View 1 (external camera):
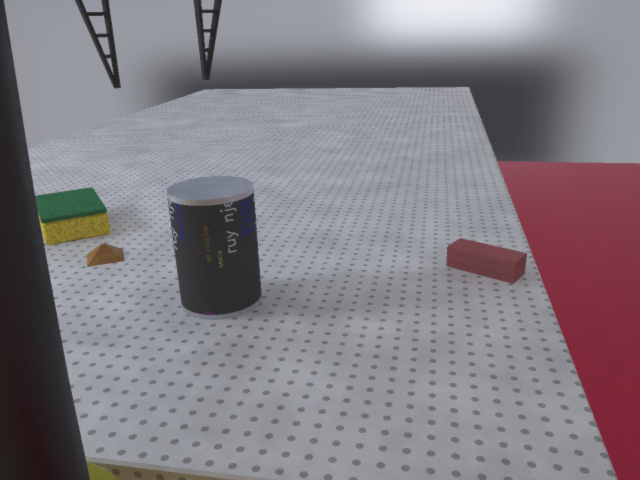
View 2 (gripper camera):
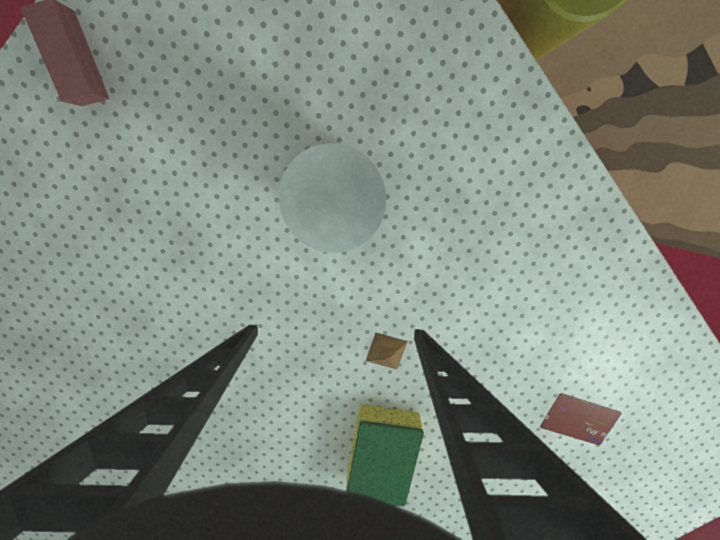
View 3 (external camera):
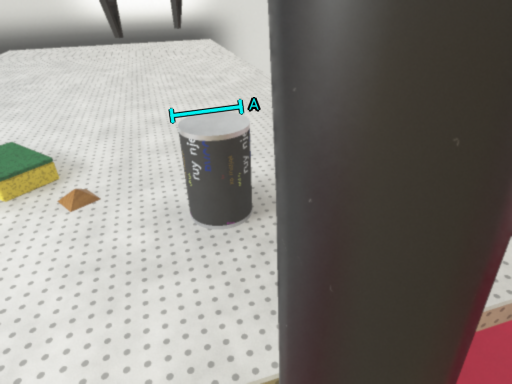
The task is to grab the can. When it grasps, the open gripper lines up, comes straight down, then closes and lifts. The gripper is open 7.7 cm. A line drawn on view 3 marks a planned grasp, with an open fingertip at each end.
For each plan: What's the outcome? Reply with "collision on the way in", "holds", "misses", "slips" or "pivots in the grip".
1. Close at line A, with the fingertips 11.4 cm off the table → misses
